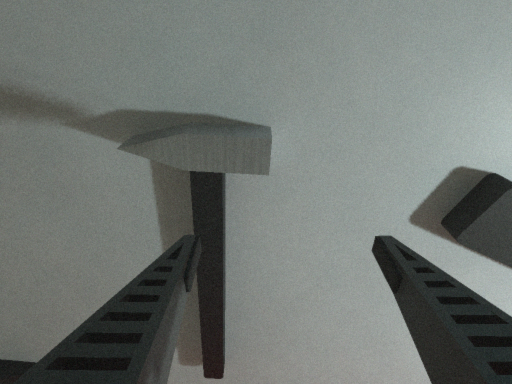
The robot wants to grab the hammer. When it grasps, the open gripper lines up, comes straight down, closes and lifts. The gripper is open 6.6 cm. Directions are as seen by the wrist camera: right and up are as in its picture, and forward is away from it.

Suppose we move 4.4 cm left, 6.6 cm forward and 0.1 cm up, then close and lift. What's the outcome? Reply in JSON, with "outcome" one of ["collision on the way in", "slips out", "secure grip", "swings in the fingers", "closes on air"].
{"outcome": "closes on air"}

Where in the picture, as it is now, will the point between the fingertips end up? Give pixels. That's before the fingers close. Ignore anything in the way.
(203, 222)

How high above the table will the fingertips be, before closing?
2.3 cm

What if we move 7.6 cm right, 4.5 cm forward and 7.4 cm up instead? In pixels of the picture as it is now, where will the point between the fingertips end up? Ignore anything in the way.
(416, 92)

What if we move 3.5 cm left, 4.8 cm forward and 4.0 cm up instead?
(214, 156)

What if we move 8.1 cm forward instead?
(273, 220)

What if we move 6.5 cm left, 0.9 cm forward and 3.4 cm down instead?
(128, 321)

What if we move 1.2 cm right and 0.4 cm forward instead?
(316, 241)

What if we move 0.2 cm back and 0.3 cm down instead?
(286, 250)

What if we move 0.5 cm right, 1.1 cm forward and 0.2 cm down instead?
(294, 243)
